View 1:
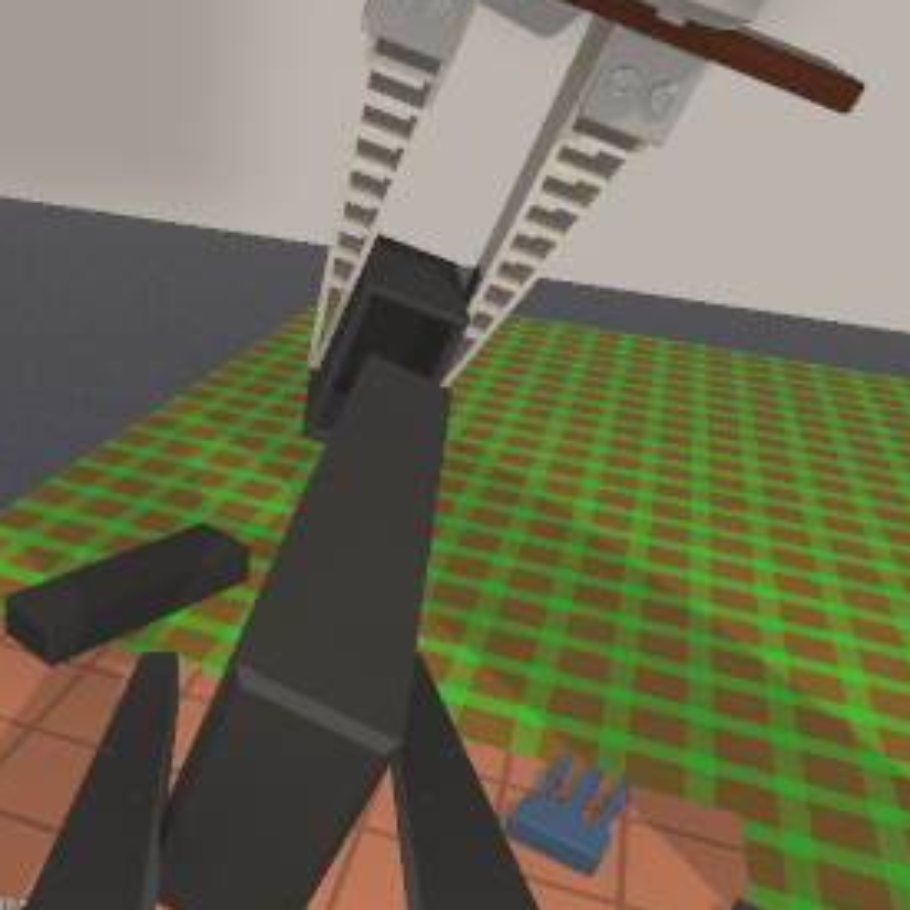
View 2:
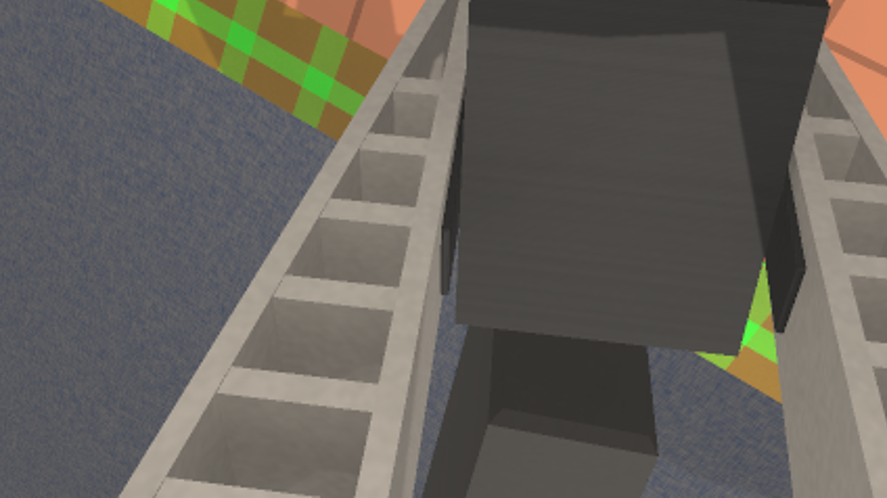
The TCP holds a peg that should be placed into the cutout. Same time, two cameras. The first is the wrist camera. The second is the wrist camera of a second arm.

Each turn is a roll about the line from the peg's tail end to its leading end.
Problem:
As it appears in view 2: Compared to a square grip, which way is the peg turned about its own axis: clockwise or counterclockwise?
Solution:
counterclockwise
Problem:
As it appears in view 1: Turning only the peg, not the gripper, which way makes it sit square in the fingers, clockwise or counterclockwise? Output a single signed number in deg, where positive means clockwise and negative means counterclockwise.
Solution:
-23
